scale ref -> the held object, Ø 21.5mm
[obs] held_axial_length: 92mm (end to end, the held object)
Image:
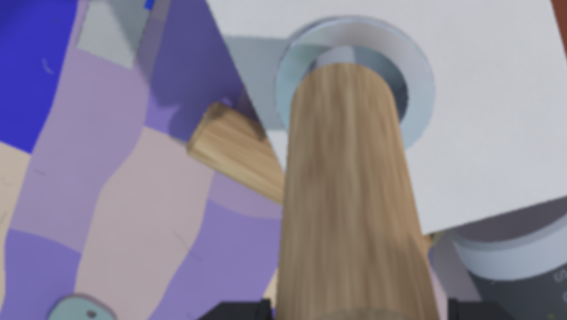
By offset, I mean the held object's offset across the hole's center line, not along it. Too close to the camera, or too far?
Too close.
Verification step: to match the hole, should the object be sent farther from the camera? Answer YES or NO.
YES
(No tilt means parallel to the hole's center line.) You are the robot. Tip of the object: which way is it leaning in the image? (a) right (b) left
b
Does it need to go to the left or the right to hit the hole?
right
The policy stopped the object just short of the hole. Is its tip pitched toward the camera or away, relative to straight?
Its tip is pitched away from the camera.
